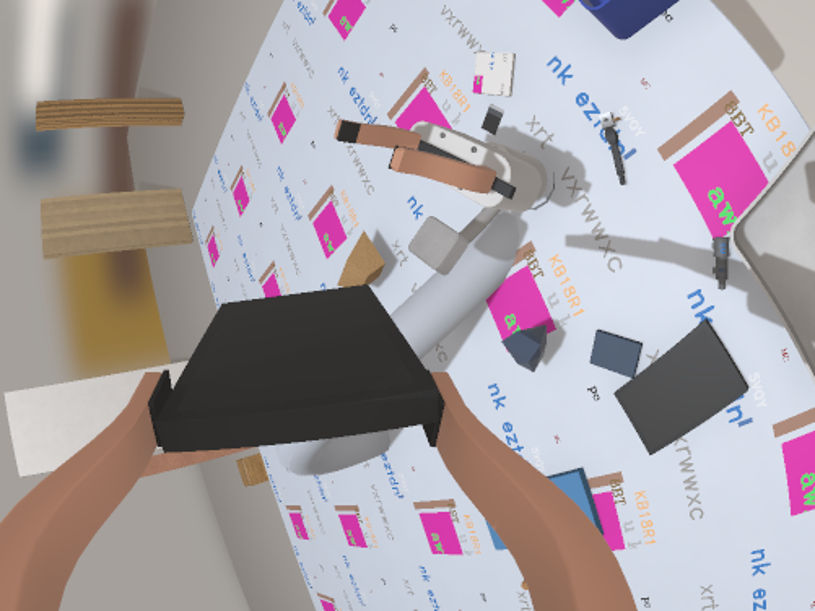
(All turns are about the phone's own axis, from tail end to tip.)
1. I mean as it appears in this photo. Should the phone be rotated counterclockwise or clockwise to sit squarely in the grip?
Clockwise

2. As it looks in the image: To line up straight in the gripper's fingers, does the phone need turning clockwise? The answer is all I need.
Yes
